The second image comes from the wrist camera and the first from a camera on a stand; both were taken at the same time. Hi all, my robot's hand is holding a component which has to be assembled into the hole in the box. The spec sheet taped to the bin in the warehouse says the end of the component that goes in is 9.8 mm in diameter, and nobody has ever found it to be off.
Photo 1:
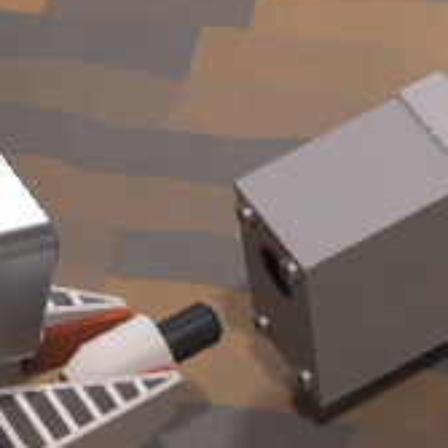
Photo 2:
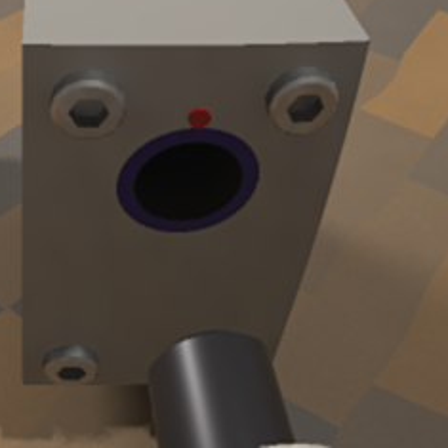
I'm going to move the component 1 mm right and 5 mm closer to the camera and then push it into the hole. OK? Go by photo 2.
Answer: Yes. It's already straight, so go ahead.
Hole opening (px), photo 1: x=275, y=271
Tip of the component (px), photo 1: x=213, y=319
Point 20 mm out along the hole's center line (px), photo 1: x=195, y=313
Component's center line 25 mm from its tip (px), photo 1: x=114, y=372
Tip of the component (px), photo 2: x=205, y=355
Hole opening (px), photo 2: x=188, y=183
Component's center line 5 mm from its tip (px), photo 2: x=216, y=403
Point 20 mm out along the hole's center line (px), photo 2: x=224, y=359
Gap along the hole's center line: 16 mm
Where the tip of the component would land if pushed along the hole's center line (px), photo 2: x=181, y=220
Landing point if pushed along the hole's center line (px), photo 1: x=277, y=285
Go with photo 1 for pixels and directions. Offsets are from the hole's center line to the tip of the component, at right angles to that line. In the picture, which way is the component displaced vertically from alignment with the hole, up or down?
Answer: Down
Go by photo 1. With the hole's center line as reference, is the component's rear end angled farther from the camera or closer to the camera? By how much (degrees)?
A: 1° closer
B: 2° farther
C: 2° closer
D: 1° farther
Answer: C
